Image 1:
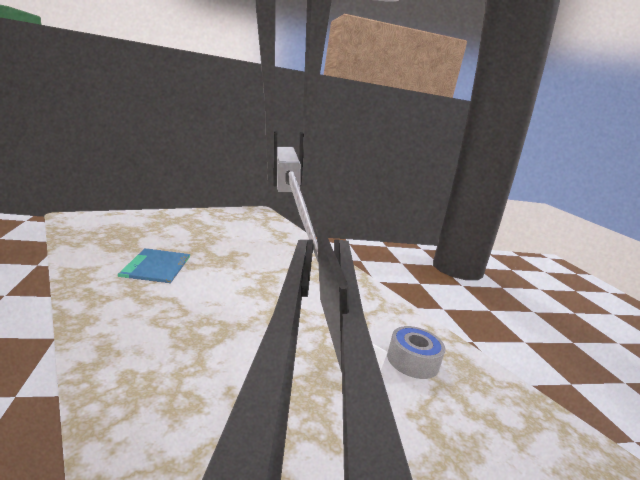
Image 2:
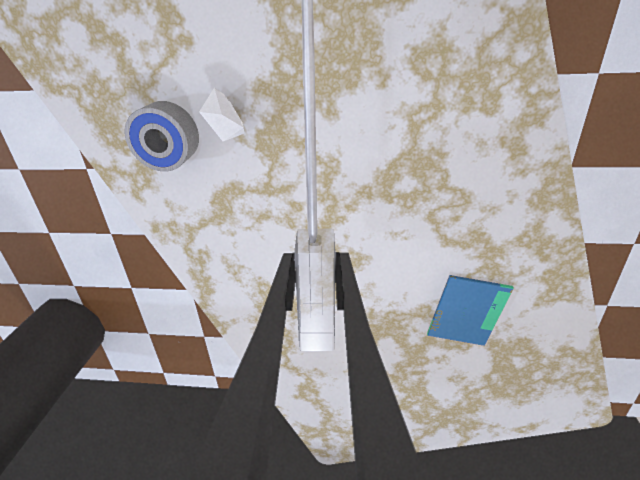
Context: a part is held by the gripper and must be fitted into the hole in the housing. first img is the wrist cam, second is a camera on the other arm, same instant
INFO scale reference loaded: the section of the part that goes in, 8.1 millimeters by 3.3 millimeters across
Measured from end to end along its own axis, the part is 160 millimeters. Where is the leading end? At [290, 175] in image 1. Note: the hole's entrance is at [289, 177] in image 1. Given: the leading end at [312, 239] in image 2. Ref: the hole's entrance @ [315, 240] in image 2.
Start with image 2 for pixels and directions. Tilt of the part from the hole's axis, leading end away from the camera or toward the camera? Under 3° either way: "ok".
ok

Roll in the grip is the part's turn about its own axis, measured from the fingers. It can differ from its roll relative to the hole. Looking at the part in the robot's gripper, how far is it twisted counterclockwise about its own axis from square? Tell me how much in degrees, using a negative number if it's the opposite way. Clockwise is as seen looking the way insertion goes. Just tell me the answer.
3

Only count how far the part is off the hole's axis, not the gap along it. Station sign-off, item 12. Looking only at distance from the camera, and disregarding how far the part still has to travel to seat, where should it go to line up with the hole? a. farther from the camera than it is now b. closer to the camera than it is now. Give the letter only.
a

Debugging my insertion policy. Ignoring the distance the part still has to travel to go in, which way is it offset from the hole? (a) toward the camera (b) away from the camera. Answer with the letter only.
a

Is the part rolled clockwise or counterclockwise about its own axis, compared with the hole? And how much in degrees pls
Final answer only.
counterclockwise, 5°
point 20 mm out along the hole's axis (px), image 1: [292, 187]
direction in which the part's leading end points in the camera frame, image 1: [-0.16, -0.42, 0.89]
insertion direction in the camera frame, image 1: [-0.16, -0.43, 0.89]
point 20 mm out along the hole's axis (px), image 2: [314, 189]
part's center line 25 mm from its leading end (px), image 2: [311, 174]
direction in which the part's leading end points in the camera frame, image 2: [0.01, 0.88, 0.48]
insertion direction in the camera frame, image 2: [0.01, 0.89, 0.46]
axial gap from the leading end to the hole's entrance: 1.0 mm
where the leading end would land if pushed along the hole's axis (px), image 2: [312, 242]
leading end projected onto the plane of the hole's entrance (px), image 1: [290, 175]

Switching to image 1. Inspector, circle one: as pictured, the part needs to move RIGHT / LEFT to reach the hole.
Left

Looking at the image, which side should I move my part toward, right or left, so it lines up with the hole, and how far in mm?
Left, 1.4 mm
